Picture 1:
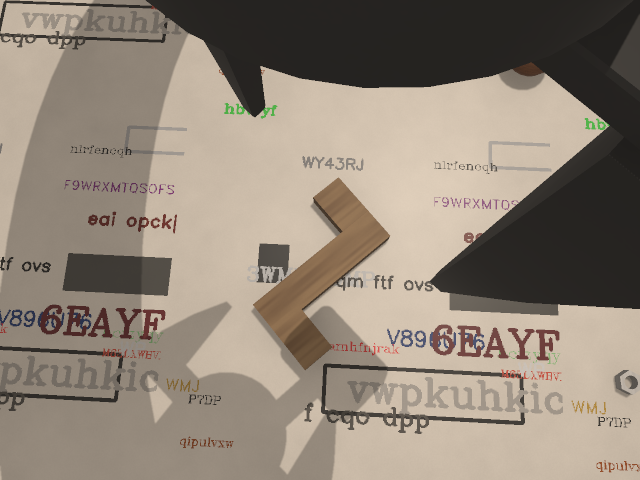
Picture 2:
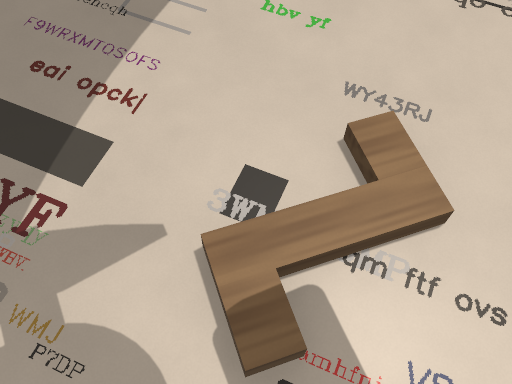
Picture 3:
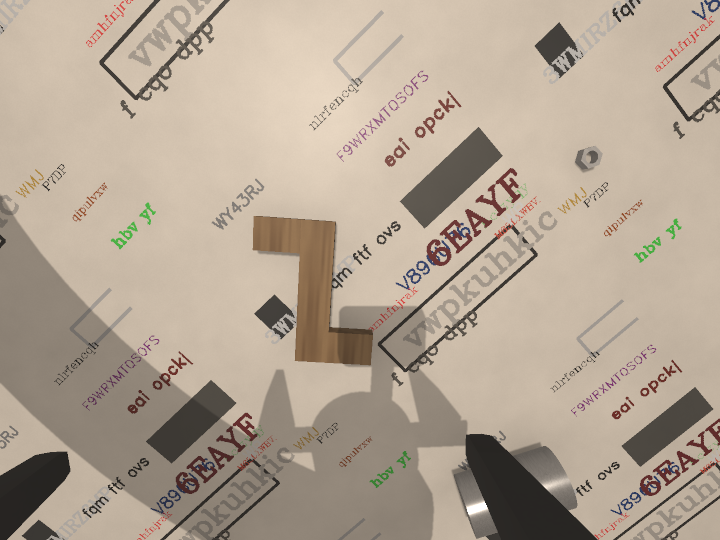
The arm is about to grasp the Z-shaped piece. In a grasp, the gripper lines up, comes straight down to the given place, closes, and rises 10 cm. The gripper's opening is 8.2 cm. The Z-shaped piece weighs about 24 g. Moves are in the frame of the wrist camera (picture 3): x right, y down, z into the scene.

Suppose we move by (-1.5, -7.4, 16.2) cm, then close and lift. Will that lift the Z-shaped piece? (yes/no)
no

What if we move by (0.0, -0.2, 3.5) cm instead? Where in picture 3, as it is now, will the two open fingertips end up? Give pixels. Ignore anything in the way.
(162, 392) and (432, 382)

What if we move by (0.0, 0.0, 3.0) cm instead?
(151, 406) and (434, 394)

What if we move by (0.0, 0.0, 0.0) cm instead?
(69, 461) and (465, 444)

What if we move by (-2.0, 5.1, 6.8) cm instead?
(160, 498) and (366, 488)

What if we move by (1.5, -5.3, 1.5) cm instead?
(179, 216) and (508, 207)

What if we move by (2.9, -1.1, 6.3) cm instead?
(280, 344) and (492, 336)
